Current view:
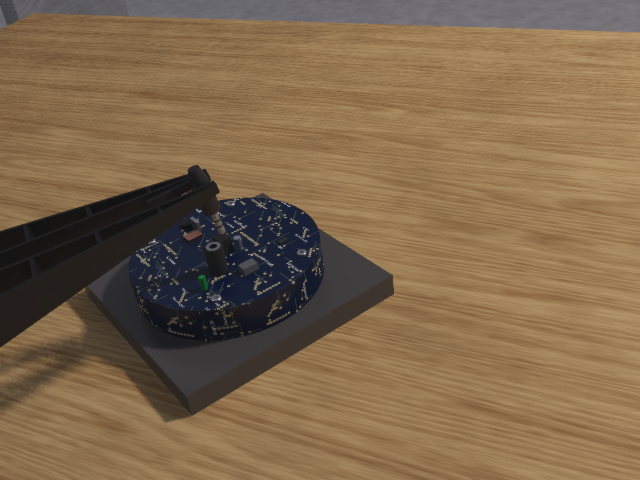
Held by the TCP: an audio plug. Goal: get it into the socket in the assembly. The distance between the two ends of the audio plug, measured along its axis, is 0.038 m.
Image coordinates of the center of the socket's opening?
(213, 246)
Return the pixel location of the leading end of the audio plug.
(222, 232)
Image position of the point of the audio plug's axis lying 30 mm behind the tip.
(200, 183)
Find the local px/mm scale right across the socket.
2.0
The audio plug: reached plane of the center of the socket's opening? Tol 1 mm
no
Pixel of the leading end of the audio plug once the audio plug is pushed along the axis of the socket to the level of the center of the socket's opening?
(225, 245)
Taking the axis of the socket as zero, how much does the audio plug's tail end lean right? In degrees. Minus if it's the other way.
-10
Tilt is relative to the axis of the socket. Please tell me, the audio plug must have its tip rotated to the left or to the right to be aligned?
To the left.
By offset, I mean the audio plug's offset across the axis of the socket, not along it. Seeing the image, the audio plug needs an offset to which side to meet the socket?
The left
